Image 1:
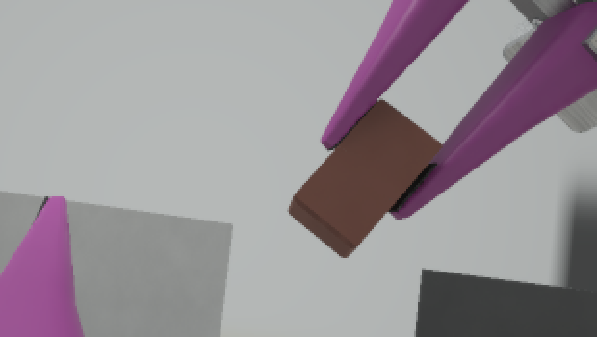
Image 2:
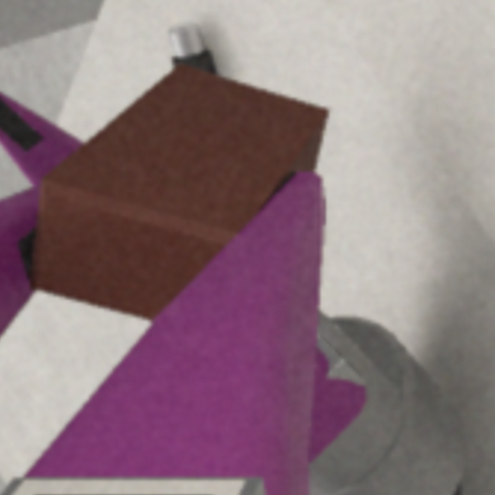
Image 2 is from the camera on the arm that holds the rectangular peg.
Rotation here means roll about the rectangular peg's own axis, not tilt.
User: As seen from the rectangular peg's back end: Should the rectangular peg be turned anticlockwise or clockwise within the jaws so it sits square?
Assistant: Anticlockwise
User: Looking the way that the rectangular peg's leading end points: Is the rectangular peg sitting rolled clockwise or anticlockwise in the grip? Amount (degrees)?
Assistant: 19° clockwise
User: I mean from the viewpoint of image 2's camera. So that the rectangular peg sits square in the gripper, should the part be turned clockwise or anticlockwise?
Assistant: Anticlockwise
